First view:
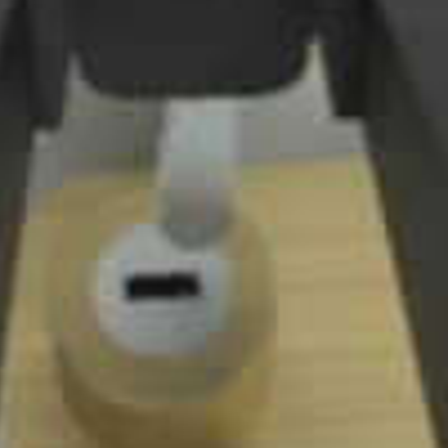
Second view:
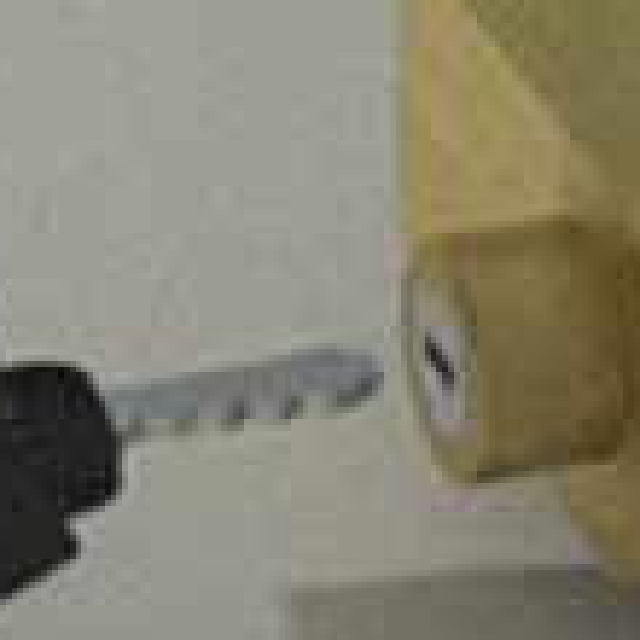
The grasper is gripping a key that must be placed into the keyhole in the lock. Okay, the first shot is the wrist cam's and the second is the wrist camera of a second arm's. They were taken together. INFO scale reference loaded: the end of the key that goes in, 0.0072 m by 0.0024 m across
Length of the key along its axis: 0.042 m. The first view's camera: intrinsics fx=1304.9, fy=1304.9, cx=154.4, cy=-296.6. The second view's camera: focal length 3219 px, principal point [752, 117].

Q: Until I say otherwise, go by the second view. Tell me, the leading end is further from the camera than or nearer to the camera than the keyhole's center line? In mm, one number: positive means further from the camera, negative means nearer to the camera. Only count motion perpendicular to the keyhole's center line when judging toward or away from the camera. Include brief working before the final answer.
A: The second view: leading end at [376, 372], keyhole at [440, 363]
The first view: leading end at [192, 239], keyhole at [161, 286]
Let g be the gap along the axis, d the offset away from the second view's camera, and s the offset downward in the second view
s ≈ -0.1 mm
In the second view it looks 5.6 mm out along the axis: 0.96 g + 0.29 d = 5.6
In the first view it looks 3.1 mm across the axis (right is positive): 0.84 d - 0.54 s = 3.1
Solving: g = 4.7 mm, d = 3.6 mm
Final answer: 3.6
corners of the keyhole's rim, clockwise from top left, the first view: [122, 275], [199, 270], [201, 297], [122, 302]
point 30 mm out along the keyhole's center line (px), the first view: [149, 102]
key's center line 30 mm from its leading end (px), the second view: [33, 440]
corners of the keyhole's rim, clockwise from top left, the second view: [426, 328], [455, 371], [454, 398], [425, 354]
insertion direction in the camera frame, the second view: [0.91, -0.14, 0.39]
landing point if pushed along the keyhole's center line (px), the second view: [428, 363]
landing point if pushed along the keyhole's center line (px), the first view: [192, 265]
